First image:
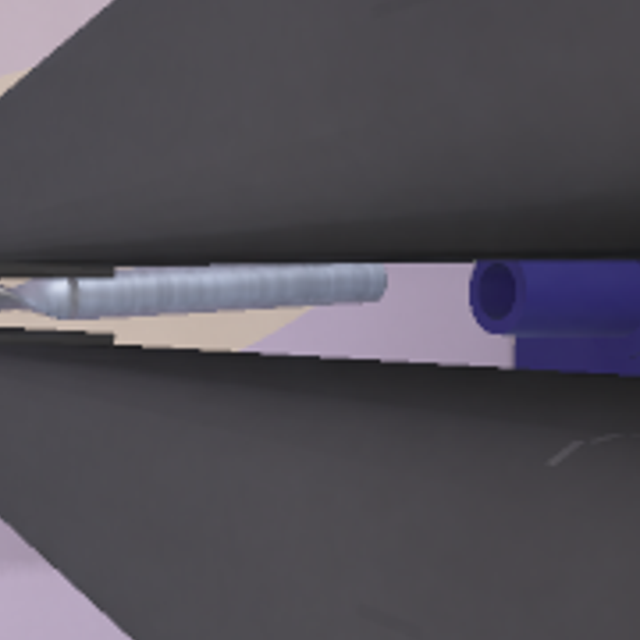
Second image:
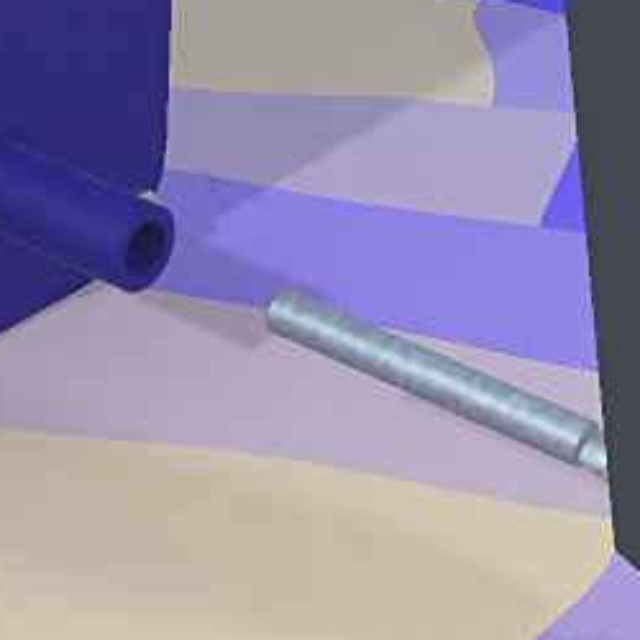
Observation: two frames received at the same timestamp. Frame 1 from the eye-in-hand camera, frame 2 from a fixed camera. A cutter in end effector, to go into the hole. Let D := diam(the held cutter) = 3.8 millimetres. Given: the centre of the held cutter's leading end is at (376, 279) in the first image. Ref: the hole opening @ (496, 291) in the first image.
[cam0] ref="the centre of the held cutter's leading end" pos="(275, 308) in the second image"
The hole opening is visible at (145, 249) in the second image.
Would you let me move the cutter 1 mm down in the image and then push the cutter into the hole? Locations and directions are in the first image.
No. Swing the cutter's tail end 4.1° up in the image and 2.5° toward the camera, pivoting on its leading end. Then make that move, and push it straight in.
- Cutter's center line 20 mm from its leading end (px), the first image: (170, 290)
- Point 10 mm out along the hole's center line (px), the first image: (414, 288)
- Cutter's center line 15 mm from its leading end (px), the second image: (433, 377)
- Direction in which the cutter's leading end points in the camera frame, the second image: [-0.83, -0.31, 0.46]
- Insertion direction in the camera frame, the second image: [-0.80, -0.29, 0.53]
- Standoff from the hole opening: 14 mm
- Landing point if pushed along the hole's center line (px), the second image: (140, 248)
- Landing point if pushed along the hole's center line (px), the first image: (499, 284)
